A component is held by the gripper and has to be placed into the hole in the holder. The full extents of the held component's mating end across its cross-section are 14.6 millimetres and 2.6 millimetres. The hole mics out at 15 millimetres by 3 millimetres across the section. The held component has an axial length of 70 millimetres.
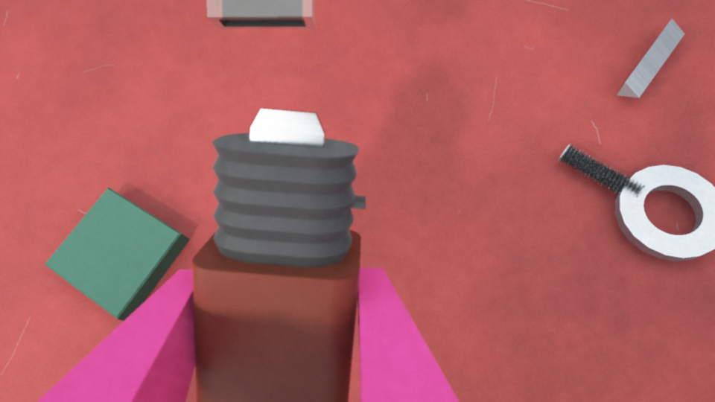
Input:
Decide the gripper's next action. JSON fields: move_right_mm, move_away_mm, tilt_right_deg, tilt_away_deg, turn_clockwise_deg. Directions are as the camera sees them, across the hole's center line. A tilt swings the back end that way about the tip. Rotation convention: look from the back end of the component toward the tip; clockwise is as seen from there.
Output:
{"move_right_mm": -4.6, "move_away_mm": -0.7, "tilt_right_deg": 2, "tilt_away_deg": -15, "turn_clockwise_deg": 2}
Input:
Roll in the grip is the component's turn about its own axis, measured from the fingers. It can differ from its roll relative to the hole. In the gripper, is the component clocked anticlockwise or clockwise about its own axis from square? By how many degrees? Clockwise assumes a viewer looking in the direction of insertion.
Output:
anticlockwise, 2°
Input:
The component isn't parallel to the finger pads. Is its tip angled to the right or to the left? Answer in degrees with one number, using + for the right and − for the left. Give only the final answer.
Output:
5
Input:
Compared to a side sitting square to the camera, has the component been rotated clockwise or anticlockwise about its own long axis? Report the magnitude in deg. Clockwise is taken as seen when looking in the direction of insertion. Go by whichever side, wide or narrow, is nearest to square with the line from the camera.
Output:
anticlockwise, 9°
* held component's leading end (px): [288, 110]
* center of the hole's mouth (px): [263, 23]
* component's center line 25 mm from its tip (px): [284, 228]
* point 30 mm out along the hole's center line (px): [266, 178]
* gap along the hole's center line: 17 mm
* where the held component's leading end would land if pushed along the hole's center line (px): [287, 25]
